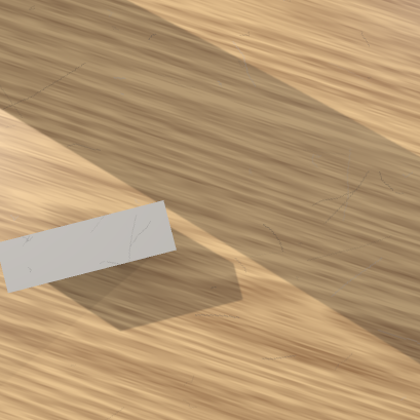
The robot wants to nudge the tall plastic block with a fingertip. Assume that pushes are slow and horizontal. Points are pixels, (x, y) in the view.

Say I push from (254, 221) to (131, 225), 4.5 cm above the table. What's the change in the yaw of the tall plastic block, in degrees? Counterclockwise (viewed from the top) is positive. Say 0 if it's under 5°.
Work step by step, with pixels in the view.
In the view, it goes mostly left.
The center of mass is at (92, 247).
The push's line passes above the center of mass.
Pushing left, above the center of mass, turns it counterclockwise.
Answer: 20
